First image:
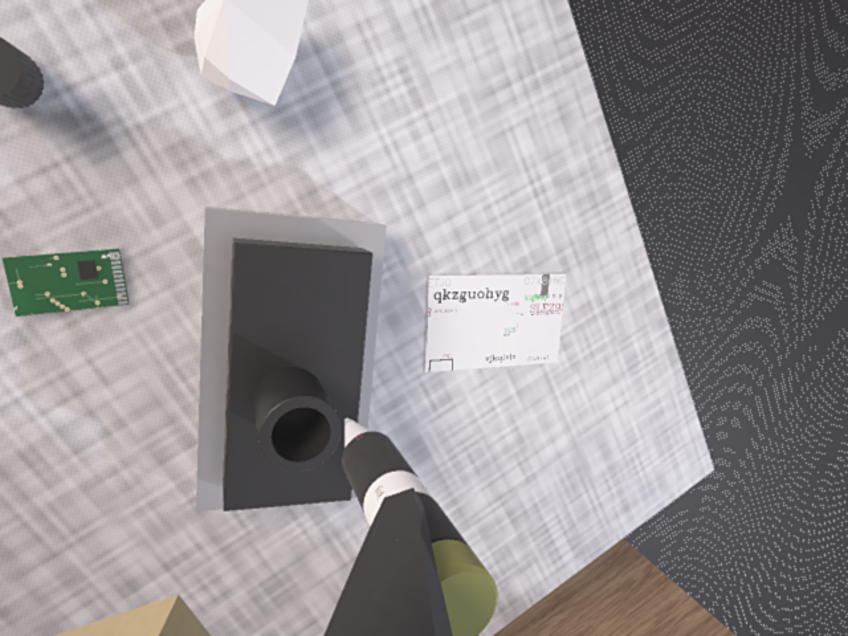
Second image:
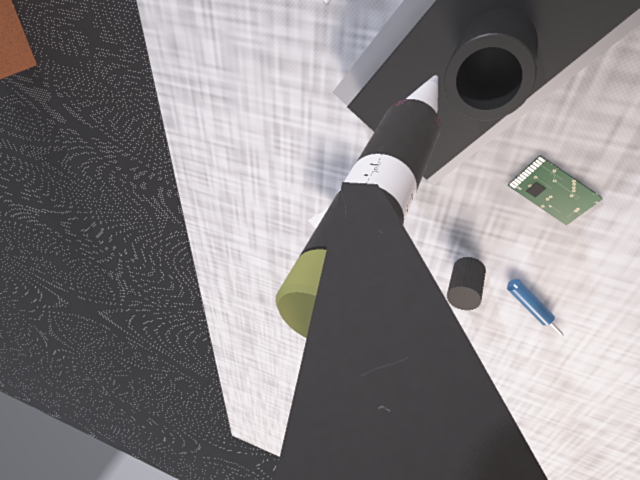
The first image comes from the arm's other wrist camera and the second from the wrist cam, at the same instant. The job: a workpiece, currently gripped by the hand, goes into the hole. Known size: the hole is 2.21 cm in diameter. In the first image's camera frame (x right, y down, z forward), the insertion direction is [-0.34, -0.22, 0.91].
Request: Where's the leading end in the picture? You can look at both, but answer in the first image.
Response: (347, 420)

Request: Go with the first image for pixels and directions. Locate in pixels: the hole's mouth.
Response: (301, 434)

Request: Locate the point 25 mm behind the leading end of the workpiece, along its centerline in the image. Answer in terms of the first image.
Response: (362, 445)

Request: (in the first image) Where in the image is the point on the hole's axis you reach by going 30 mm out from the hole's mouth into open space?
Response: (314, 472)

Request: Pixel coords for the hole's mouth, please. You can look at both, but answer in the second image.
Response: (488, 79)

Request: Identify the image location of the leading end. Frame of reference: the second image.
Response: (435, 77)

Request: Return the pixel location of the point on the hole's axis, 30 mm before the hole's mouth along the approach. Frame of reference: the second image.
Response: (478, 114)

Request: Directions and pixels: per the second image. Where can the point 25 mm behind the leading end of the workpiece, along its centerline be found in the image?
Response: (419, 110)

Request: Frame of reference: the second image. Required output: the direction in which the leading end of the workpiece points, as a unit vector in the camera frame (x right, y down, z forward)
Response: [0.38, -0.66, 0.65]

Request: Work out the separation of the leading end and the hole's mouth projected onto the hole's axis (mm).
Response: 9 mm

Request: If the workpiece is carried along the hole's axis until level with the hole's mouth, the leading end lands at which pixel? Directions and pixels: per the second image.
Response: (439, 69)

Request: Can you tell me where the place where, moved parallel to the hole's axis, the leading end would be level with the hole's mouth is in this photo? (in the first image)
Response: (342, 411)

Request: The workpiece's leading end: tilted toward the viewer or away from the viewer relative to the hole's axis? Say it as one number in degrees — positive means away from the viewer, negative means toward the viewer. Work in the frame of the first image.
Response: 3.9

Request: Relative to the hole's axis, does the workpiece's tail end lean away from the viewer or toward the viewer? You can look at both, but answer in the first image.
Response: Toward

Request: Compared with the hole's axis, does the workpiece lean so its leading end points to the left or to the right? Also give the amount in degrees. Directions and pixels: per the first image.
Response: 0.0°

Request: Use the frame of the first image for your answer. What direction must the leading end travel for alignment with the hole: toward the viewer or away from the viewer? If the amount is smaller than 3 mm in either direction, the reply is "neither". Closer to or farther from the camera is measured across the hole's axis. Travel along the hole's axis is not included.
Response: neither

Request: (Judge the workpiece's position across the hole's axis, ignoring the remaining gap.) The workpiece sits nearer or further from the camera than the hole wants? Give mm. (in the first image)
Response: Nearer, 1 mm.

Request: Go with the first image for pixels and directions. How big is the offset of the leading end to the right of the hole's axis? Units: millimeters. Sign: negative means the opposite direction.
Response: 17

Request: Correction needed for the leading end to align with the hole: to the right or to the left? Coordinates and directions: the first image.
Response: Left
